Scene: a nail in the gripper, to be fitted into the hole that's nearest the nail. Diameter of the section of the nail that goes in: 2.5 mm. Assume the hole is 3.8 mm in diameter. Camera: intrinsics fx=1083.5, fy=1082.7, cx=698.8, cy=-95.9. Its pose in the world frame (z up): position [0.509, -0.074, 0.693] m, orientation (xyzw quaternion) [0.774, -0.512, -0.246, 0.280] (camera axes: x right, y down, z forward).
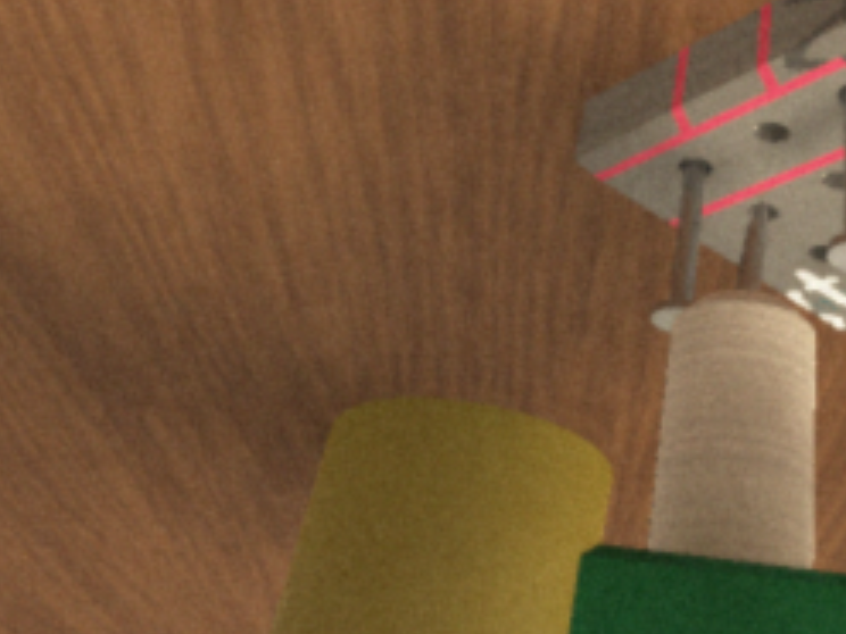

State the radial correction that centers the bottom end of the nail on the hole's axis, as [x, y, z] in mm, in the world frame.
[3.3, 0.8, 0.0]
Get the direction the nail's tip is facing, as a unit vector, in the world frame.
[0.08, -0.09, -0.99]
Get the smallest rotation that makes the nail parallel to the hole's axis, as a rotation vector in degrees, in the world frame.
[5, 4, 0]
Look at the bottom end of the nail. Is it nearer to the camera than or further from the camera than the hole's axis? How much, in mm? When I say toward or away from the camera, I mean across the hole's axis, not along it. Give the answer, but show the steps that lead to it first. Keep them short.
Tip at (763, 201), hole at (772, 134)
Gap along the axis ≈ 6.1 mm
Pushed straight in, it lands at (766, 151)
Its miss has a component of 17.9 px further from the camera
Scale that way ≈ 5.3 px/mm
Offset = 17.9 / 5.3 = 3.4 mm
=> Further, 3.4 mm
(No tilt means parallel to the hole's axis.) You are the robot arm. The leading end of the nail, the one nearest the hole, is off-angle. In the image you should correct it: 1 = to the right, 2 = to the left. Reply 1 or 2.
2
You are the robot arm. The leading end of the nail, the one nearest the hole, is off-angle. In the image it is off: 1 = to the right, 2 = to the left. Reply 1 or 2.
1
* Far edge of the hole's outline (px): (771, 144)
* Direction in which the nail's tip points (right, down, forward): [0.21, -0.70, 0.68]
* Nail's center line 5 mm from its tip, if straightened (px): (761, 244)
